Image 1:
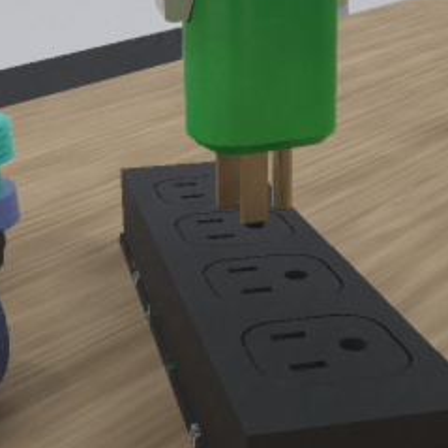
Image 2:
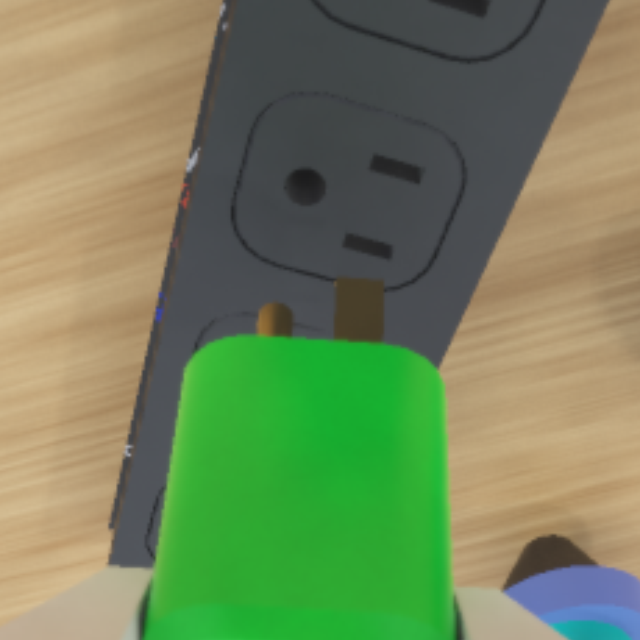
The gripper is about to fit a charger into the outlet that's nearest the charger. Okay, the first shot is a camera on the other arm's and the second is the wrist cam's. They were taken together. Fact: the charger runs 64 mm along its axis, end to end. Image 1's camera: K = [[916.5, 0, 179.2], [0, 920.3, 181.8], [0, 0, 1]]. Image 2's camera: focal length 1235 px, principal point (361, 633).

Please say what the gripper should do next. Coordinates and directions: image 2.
Turn the charger 13.1 degrees clockwise, as seen from its back end. Move the charger 3.0 mm right and 10.4 mm toward the camera. Then push it straight in.
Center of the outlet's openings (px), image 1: (271, 277)
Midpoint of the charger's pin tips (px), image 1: (260, 211)
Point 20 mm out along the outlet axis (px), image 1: (271, 193)
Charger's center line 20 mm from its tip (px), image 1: (260, 128)
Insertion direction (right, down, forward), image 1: [0.03, 0.96, 0.28]
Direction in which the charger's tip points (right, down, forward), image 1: [0.03, 0.96, 0.28]
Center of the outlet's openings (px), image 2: (346, 198)
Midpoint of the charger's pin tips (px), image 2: (319, 317)
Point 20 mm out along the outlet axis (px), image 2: (343, 290)
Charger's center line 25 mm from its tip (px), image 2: (312, 444)
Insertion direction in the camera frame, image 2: [0.01, -0.79, 0.61]
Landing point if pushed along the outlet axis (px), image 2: (322, 262)
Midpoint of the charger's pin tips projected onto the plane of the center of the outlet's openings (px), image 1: (260, 260)
